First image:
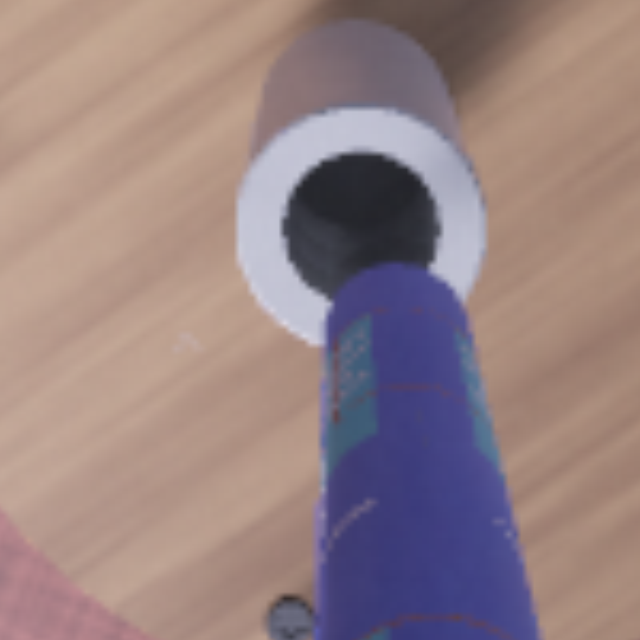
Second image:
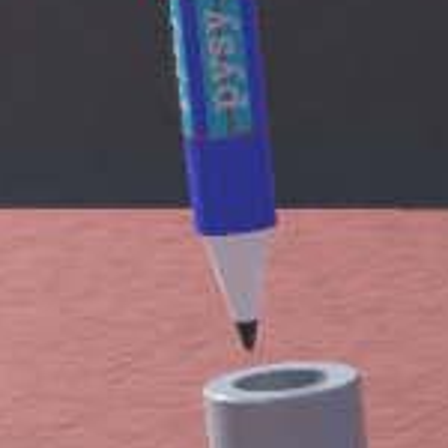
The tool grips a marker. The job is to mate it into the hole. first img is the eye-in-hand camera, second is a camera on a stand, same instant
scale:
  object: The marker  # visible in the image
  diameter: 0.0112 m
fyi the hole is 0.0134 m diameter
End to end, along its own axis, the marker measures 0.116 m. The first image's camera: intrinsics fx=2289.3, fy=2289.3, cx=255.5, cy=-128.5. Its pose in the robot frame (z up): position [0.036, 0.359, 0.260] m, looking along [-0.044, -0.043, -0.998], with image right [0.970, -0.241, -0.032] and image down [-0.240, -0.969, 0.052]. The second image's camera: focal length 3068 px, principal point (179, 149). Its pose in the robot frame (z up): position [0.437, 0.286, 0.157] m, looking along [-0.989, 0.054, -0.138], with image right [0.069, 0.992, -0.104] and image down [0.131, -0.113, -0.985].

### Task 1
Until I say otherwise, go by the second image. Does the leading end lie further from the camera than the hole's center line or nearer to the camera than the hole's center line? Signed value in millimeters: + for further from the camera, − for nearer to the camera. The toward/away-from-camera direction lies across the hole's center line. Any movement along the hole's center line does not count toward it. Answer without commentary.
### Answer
-2

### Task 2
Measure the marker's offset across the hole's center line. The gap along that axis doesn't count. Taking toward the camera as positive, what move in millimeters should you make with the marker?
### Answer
-2 mm
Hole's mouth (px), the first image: (361, 228)
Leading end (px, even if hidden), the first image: (391, 284)
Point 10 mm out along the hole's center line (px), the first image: (363, 254)
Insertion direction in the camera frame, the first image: [0.03, -0.05, 1.00]
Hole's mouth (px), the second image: (281, 379)
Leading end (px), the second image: (249, 349)
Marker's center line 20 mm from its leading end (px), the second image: (233, 204)
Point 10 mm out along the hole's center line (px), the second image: (274, 308)
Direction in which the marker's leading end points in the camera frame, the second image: [0.11, 0.99, 0.13]
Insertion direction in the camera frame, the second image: [0.10, 0.98, 0.14]
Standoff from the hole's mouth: 5 mm
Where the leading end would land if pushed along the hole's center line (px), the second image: (253, 385)
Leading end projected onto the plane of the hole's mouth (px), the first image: (390, 270)

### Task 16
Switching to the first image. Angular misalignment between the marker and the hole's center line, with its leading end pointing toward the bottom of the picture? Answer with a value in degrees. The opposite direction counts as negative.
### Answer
0

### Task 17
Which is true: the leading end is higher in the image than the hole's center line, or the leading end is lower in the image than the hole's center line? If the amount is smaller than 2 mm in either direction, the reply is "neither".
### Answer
Lower
